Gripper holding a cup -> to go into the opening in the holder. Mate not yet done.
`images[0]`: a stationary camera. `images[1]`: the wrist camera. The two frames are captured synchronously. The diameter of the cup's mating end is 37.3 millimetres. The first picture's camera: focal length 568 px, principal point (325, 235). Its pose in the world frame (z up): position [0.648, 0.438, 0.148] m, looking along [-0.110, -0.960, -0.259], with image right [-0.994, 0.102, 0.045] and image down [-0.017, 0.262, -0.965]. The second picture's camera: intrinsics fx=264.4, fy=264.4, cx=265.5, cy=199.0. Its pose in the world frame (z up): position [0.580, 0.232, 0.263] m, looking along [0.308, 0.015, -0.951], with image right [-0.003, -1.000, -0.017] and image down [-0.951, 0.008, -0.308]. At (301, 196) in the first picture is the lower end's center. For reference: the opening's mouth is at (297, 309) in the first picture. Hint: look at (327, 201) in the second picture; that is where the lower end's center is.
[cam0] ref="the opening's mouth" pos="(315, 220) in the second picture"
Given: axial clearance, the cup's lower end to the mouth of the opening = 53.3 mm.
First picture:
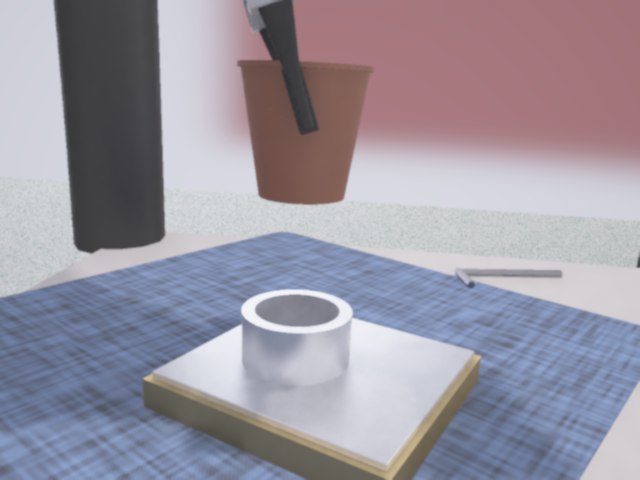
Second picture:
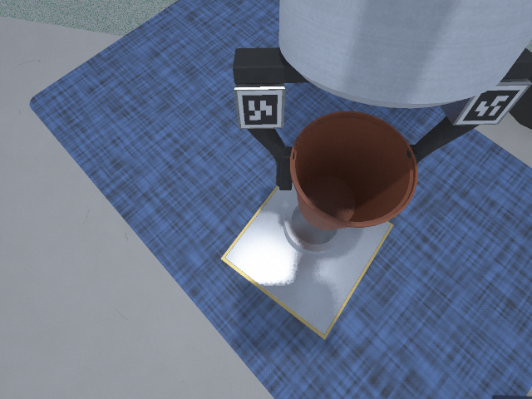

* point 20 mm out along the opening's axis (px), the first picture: (298, 268)
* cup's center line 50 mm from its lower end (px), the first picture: (305, 76)
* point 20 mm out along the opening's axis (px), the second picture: (319, 214)
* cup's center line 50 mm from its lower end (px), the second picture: (350, 169)
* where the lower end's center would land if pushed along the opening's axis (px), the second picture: (314, 220)
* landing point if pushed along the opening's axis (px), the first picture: (297, 310)
